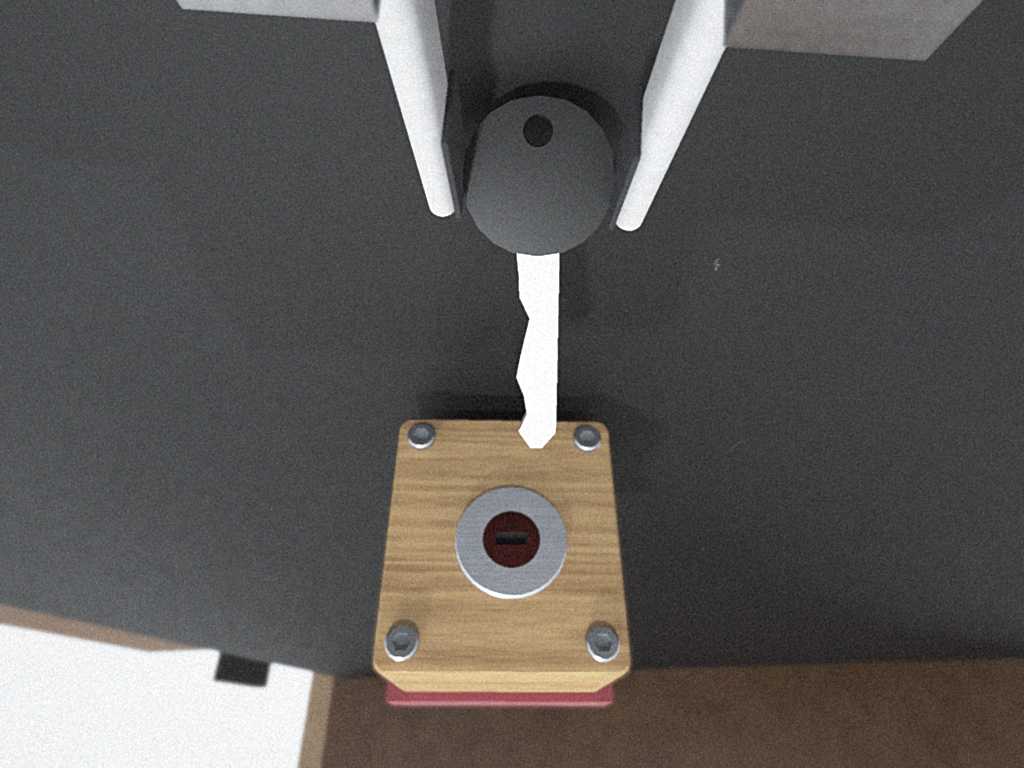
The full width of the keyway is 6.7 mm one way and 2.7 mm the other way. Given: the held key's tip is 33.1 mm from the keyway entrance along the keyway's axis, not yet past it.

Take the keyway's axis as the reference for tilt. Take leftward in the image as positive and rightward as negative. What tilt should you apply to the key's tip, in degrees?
5.9°
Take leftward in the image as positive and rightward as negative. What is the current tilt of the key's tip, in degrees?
-5.9°
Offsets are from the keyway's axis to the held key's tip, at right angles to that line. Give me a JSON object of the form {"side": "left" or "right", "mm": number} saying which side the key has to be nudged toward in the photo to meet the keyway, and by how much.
{"side": "left", "mm": 2.5}
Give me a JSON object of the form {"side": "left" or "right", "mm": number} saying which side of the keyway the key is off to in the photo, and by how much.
{"side": "right", "mm": 2.5}
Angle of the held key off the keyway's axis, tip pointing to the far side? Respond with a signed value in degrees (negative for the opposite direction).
-32.4
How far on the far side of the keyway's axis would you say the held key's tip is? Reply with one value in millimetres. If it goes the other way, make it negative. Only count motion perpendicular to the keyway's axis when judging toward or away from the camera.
+6.2
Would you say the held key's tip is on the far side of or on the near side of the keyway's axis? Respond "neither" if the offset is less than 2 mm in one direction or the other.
far side
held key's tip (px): (536, 443)
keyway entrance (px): (511, 538)
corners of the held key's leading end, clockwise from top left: (531, 440), (542, 440), (541, 447), (530, 447)
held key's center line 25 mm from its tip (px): (537, 301)
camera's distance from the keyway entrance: 12.8 cm
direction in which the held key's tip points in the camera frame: [0.01, 0.91, 0.42]
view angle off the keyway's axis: 17.7 degrees
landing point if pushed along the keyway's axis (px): (526, 512)
